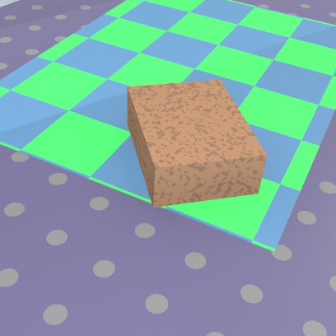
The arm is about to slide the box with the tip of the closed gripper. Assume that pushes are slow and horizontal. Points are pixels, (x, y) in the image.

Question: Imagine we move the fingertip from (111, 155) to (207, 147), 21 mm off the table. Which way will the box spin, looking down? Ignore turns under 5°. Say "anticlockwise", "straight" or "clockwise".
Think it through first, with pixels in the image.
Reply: In the image, it goes mostly right.
The center of mass is at (189, 137). Projected to the push's height, it's at (191, 125).
The push's line passes below the center of mass.
Pushing right, below the center of mass, turns it counterclockwise.
Answer: anticlockwise
